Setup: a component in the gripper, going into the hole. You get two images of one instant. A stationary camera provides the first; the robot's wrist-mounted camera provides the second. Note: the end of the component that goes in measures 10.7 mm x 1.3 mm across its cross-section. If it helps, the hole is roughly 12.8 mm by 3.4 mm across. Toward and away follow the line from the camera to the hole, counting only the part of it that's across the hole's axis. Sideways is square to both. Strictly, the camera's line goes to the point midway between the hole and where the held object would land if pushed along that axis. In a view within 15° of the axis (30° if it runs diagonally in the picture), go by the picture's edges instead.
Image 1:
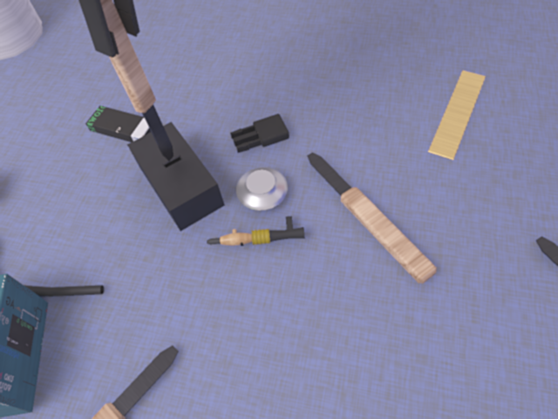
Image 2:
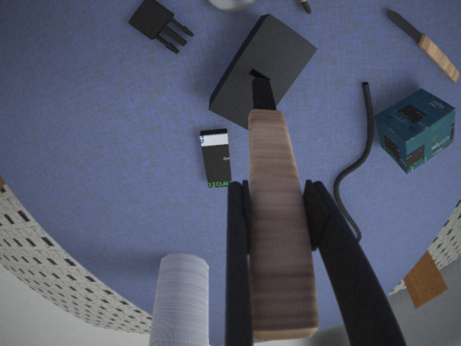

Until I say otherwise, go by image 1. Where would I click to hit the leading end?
(171, 158)

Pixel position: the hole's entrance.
(172, 161)

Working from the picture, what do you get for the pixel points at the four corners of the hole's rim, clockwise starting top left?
(163, 164), (179, 155), (181, 158), (165, 167)

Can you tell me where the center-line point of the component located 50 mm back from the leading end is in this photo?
(144, 102)

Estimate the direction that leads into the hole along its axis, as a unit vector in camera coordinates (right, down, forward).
[0.07, 0.54, 0.84]

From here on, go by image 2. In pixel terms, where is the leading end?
(260, 78)

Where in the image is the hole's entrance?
(259, 76)

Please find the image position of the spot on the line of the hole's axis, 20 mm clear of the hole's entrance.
(265, 84)

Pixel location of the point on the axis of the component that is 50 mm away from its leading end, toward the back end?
(266, 120)

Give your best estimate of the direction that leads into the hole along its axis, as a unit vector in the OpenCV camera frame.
[-0.04, -0.61, 0.79]

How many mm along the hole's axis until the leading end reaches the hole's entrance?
2.9 mm

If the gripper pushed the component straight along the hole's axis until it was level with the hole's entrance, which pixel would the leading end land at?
(259, 77)

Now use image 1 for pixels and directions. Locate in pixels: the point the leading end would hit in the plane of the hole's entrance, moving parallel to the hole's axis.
(172, 161)

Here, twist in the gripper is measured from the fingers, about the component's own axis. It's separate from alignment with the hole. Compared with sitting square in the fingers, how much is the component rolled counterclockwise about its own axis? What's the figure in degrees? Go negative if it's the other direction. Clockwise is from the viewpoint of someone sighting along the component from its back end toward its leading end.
0

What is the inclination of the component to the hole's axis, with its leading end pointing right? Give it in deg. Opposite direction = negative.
1

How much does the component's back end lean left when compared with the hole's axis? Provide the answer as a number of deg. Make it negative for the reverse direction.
1

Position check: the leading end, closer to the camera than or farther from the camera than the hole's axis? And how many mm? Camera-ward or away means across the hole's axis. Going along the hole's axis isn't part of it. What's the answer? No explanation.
Farther, 0.4 mm

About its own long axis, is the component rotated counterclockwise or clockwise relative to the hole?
Counterclockwise

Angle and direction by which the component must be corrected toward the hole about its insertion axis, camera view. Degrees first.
31° clockwise

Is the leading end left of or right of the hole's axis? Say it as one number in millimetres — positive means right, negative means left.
0.0

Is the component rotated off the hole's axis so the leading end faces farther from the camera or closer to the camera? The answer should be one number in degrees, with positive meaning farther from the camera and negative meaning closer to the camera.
-10
